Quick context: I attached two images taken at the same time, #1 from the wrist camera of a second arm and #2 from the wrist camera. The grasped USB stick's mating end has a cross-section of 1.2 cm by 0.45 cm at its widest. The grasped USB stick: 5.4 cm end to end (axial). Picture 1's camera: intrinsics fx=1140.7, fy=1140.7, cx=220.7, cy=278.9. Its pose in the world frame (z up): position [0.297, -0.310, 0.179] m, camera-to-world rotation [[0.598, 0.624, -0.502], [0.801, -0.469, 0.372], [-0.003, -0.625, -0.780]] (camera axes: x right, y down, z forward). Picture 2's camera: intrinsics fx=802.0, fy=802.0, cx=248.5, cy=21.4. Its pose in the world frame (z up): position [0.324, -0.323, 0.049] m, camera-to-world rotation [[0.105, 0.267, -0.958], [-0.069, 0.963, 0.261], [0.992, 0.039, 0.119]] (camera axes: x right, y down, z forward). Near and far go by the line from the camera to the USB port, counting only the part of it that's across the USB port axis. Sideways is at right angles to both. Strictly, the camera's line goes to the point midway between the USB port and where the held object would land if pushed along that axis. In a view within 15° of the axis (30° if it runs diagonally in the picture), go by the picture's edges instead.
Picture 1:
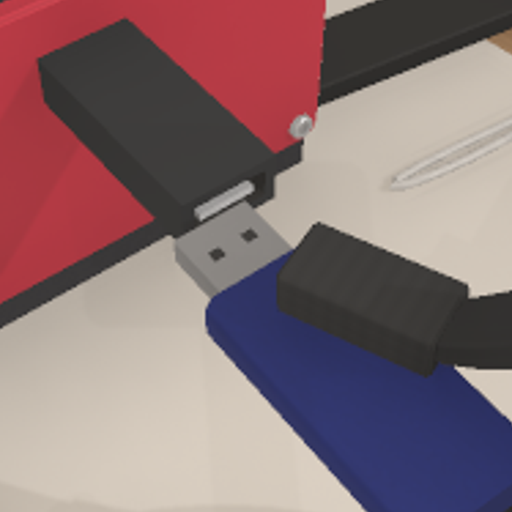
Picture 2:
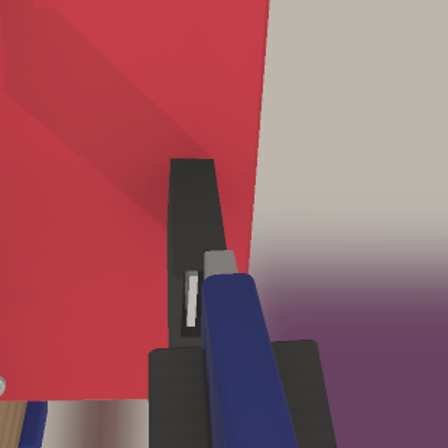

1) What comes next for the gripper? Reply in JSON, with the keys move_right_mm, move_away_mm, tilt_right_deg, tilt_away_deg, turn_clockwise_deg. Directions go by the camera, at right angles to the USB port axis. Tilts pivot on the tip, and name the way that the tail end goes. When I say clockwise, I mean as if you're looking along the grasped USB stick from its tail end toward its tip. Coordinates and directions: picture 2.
{"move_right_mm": -3.6, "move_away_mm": 6.4, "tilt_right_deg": -2, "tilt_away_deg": 1, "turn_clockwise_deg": 2}
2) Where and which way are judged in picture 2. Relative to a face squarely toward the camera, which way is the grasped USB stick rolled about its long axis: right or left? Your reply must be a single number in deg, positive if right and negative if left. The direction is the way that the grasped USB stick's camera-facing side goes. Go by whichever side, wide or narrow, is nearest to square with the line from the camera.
10
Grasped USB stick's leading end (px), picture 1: (209, 230)
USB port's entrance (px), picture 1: (230, 202)
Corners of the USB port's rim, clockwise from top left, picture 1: (193, 209), (265, 170), (264, 194), (194, 234)
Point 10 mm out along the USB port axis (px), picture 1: (273, 244)
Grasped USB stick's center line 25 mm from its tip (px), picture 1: (324, 348)
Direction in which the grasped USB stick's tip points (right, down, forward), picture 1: [-0.58, -0.61, 0.54]
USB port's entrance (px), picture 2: (198, 304)
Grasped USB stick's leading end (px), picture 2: (218, 283)
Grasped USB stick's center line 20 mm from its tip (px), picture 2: (233, 367)
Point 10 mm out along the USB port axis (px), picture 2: (200, 343)
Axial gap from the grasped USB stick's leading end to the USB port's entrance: 4.5 mm
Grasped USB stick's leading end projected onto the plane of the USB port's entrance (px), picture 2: (216, 267)
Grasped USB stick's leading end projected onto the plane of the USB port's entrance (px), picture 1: (190, 210)
